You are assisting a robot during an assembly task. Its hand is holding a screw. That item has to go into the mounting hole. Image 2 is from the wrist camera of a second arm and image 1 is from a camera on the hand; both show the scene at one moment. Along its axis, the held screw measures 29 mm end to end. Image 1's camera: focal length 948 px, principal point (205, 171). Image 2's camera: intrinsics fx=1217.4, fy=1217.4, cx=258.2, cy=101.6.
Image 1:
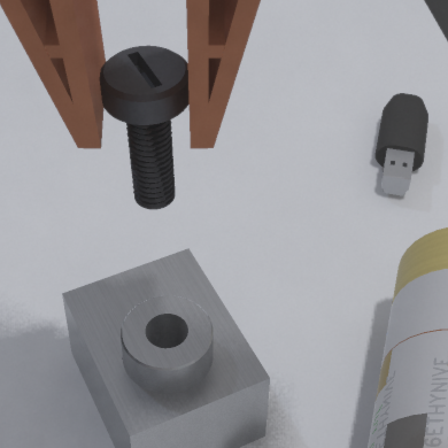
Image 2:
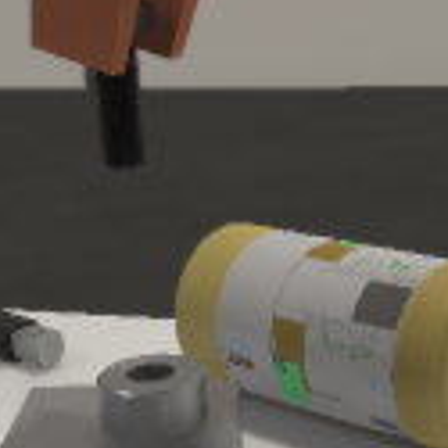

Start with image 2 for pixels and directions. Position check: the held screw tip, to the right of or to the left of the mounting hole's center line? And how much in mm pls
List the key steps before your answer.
Leading end at (124, 165), mounting hole at (150, 372)
Gap along the axis ≈ 39.2 mm
Pushed straight in, it lands at (140, 373)
Its miss has a component of 10.6 px to the left
Scale that way ≈ 5.45 px/mm
Offset = 10.6 / 5.45 = 1.9 mm
=> left, 1.9 mm

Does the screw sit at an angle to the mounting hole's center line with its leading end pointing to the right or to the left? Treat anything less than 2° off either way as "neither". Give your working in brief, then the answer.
Leading end at (124, 165)
10 mm back along its center line: (119, 111)
If it were straight, that would be at (120, 110)
The difference has a component of 1.0 px to the left
At about 5.66 px/mm, that's 1.0 / 5.66 = 0.2 mm
Its top leans asin(0.2 / 10) = 1° that way, so its leading end points to the right
=> neither

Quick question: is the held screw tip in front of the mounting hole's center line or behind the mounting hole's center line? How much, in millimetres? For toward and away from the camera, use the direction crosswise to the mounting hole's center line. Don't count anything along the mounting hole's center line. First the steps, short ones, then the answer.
Image 2: leading end at (124, 165), mounting hole at (150, 372)
Image 1: leading end at (154, 195), mounting hole at (166, 330)
Let g be the gap along the axis, d the offset away from image 2's camera, and s the offset to the right in image 2
s ≈ -1.9 mm
In image 2 it looks 36.5 mm out along the axis: 0.93 g + 0.36 d = 36.5
In image 1 it looks -1.1 mm across the axis (right is positive): 0.87 d + 0.5 s = -1.1
Solving: g = 39.3 mm, d = -0.2 mm
=> in front, 0.2 mm
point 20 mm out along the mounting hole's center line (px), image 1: (164, 269)
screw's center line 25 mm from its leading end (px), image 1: (146, 90)
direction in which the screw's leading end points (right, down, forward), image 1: [0.02, 0.73, 0.68]
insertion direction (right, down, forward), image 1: [0.00, 0.73, 0.69]
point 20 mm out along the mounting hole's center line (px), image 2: (143, 268)
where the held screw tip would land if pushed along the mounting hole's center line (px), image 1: (161, 324)

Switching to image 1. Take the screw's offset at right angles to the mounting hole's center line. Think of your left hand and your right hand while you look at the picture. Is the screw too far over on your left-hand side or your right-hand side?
It's too far over on the left-hand side.

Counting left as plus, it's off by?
1.1 mm

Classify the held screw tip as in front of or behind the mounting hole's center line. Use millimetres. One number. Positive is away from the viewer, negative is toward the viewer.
1.6
